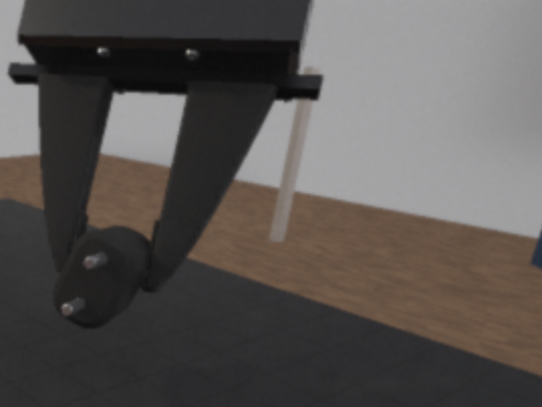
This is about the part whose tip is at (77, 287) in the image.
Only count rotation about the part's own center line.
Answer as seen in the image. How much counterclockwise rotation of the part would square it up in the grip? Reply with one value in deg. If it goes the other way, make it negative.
18
